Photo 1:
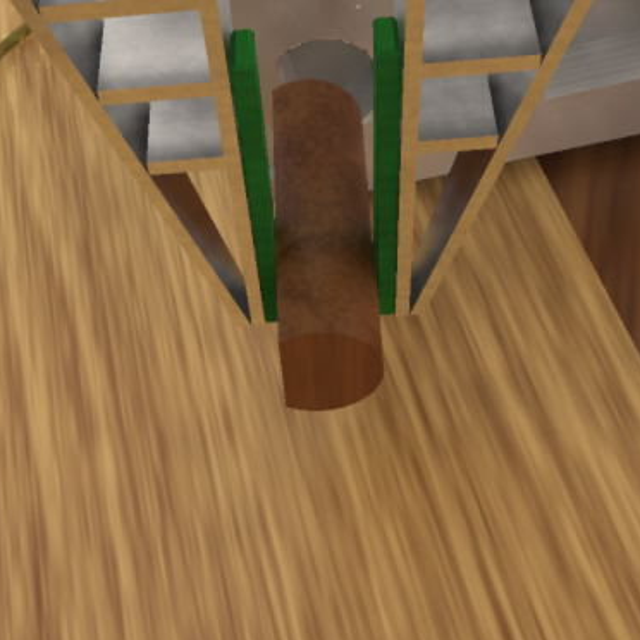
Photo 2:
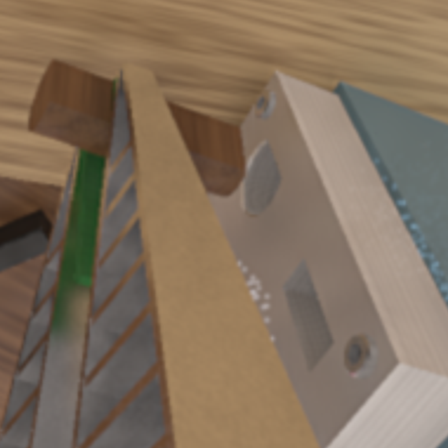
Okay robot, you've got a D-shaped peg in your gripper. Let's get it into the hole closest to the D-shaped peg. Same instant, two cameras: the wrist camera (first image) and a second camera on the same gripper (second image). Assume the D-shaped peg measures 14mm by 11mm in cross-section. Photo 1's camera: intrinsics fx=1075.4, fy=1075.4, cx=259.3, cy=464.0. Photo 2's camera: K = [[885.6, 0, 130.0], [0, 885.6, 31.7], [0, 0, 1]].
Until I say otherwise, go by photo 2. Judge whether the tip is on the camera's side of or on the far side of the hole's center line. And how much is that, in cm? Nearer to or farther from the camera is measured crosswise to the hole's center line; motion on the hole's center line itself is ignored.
Camera's side, 0.27 cm

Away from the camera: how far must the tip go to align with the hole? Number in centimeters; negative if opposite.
0.27

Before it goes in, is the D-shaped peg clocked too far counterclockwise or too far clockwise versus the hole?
clockwise

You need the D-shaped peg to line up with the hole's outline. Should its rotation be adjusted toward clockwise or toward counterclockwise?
It should be adjusted toward counterclockwise.

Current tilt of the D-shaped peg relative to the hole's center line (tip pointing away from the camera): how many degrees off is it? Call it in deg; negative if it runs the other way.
0

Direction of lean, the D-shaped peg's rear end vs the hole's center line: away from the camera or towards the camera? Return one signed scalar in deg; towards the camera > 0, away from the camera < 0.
0

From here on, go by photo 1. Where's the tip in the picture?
(307, 125)

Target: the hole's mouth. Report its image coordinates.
(324, 91)

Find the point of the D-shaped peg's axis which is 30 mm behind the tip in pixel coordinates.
(315, 306)

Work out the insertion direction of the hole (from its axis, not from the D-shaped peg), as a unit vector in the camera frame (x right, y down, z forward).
[-0.01, -0.85, 0.53]

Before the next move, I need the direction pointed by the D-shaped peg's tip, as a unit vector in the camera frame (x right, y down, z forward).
[-0.01, -0.85, 0.53]

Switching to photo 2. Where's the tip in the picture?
(233, 162)

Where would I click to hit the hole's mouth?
(261, 176)

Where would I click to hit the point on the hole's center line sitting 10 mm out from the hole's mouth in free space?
(217, 161)

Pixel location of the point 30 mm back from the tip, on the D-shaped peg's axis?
(90, 111)

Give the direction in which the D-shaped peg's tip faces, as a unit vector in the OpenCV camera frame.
[0.90, 0.35, 0.27]

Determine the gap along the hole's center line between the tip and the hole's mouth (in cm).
0.81 cm

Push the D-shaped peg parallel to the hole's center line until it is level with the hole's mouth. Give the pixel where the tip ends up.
(269, 174)

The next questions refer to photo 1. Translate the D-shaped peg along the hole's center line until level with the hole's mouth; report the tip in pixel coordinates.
(305, 83)
